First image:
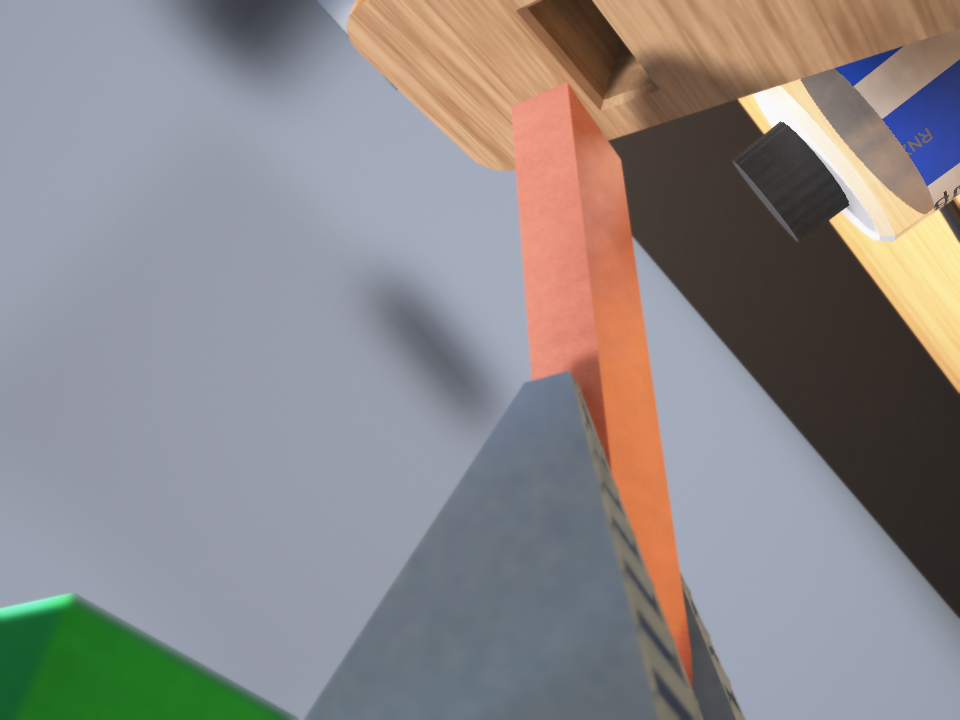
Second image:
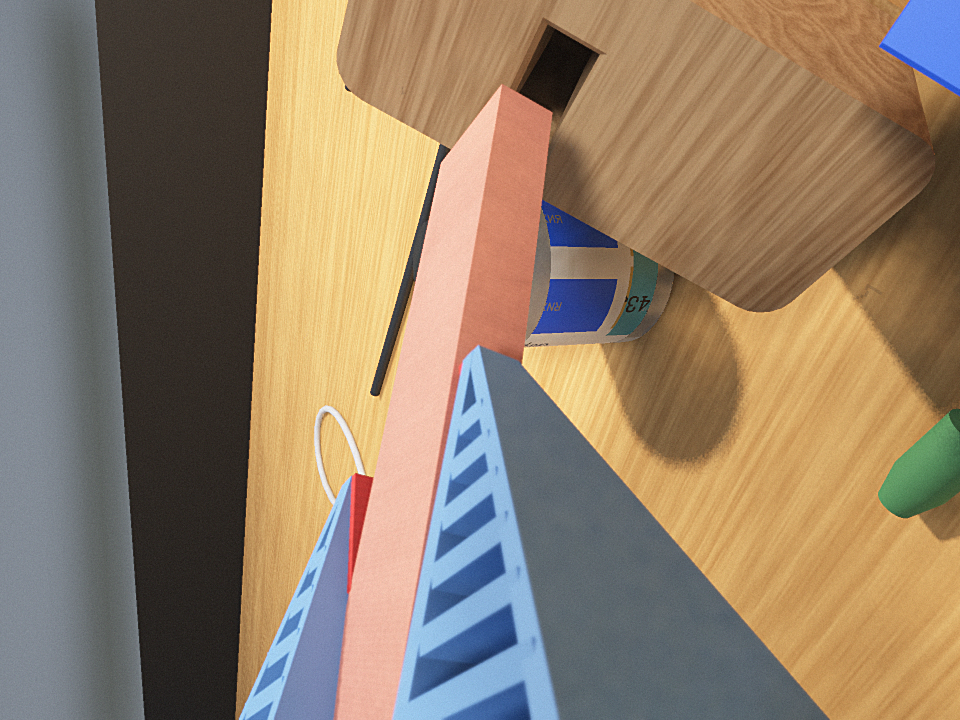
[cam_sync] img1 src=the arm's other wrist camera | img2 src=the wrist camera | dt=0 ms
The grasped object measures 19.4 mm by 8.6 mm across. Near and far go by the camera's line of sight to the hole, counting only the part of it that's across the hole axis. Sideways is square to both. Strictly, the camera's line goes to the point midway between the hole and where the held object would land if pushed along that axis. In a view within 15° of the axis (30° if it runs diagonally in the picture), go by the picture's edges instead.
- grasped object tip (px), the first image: (568, 128)
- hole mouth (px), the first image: (590, 51)
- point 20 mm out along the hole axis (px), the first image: (559, 161)
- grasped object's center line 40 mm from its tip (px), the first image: (596, 379)
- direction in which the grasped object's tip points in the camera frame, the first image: [-0.05, -0.91, 0.41]
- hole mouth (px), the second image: (543, 97)
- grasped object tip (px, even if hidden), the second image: (494, 134)
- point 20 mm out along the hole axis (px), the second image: (509, 162)
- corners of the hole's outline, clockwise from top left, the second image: (546, 26), (598, 57), (541, 158), (495, 133)
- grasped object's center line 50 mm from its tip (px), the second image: (442, 436)
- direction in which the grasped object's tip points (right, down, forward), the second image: [0.13, -0.88, 0.45]
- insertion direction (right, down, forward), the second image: [0.30, -0.71, 0.64]
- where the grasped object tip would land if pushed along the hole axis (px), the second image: (511, 104)
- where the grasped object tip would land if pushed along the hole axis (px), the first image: (582, 78)
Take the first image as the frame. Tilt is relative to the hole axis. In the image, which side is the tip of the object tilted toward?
Left
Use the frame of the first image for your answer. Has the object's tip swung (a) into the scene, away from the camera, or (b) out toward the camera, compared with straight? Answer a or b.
a
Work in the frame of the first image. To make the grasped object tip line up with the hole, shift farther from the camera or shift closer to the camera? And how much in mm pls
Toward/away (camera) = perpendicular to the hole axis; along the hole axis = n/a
closer, 5.7 mm
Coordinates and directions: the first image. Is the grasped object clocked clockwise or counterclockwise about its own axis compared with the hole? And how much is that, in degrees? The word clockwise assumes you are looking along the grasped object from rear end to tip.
clockwise, 10.6°
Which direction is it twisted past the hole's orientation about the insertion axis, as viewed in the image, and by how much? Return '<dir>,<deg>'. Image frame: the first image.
clockwise,10.6
